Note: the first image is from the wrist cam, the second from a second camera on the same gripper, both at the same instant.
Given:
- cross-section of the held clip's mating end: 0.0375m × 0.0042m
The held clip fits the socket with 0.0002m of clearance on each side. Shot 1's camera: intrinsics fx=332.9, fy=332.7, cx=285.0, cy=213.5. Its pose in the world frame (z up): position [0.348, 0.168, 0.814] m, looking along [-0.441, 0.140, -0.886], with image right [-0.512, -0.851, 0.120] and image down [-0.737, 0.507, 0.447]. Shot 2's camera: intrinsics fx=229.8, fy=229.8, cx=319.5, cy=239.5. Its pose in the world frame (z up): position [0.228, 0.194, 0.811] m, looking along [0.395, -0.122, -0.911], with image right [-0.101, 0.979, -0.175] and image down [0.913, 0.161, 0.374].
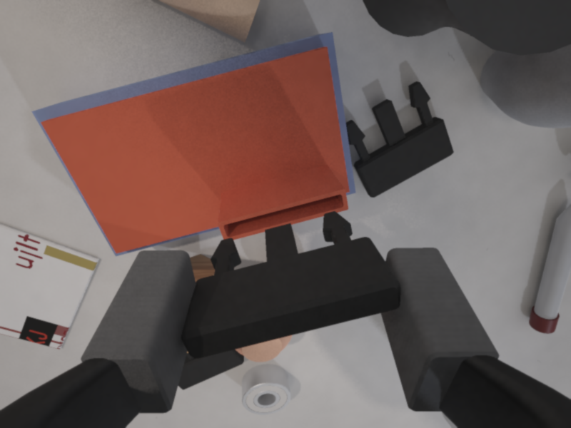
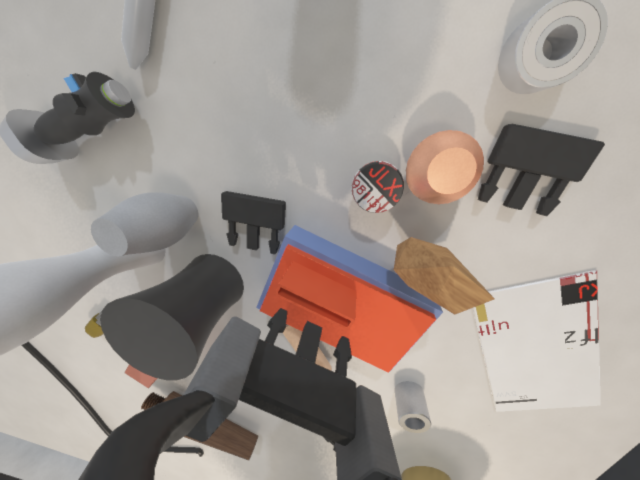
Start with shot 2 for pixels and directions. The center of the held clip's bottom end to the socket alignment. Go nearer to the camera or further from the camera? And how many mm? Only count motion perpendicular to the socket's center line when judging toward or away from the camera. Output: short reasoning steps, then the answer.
Shot 2: leading end at (313, 326), socket at (314, 307)
Shot 1: leading end at (279, 232), socket at (284, 216)
Let g be the gap along the axis, d the offset away from shot 2's camera, and s the offset to the right in shot 2
s ≈ 2.2 mm
In shot 2 it looks 7.7 mm out along the axis: 0.65 g + 0.76 d - 0.01 s = 7.7
In shot 1 it looks 4.1 mm out along the axis: 0.47 g - 0.87 d + 0.16 s = 4.1
Solving: g = 10.4 mm, d = 1.3 mm
=> 1.3 mm nearer
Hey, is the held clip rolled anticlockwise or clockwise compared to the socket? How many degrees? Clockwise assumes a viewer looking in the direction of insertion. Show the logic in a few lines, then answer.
Across its leading end, its midline runs from (278, 310) to (347, 341)
Matched to the socket, that would run from (278, 310) to (347, 341)
So it's rolled about 0°
=> 0°
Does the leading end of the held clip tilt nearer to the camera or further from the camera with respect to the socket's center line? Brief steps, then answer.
If it were straight, the held clip would be seen about 44° from end-on
It's seen about 47° from end-on
Its back end leans 47 - 44 = 3° further from the camera, so its leading end points nearer to the camera
=> Nearer
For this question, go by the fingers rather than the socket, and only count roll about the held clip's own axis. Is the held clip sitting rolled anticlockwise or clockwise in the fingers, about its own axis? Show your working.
Across its leading end, its midline runs from (278, 310) to (347, 341)
Square in the fingers, that would run from (282, 305) to (343, 346)
So it's rolled about 13° anticlockwise
=> Anticlockwise
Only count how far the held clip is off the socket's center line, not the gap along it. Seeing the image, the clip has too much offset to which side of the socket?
The right
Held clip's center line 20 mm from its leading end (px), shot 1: (285, 272)
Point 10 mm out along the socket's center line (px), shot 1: (288, 231)
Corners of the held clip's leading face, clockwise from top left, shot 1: (219, 240), (336, 210), (338, 223), (224, 252)
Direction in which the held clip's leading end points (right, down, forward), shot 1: [-0.08, -0.41, 0.91]
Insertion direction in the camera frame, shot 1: [-0.12, -0.45, 0.89]
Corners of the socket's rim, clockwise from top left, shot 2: (280, 286), (351, 321), (347, 327), (277, 293)
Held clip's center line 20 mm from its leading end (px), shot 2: (302, 367)
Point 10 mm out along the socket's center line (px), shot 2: (309, 321)
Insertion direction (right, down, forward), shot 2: [0.18, -0.37, 0.91]
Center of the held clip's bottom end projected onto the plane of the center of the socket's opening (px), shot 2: (317, 310)
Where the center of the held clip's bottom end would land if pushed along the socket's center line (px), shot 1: (276, 215)
